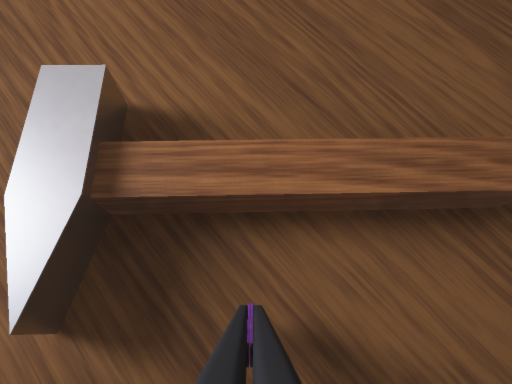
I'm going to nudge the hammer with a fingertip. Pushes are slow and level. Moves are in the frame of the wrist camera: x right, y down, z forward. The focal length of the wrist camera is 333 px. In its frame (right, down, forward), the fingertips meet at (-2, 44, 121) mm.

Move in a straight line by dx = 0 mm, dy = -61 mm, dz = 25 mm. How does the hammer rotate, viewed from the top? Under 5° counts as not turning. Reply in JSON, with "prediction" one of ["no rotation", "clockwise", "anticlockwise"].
{"prediction": "anticlockwise"}

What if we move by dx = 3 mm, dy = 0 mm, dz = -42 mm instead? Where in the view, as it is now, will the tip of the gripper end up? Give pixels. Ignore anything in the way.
(259, 378)

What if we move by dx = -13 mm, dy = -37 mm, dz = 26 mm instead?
(222, 207)
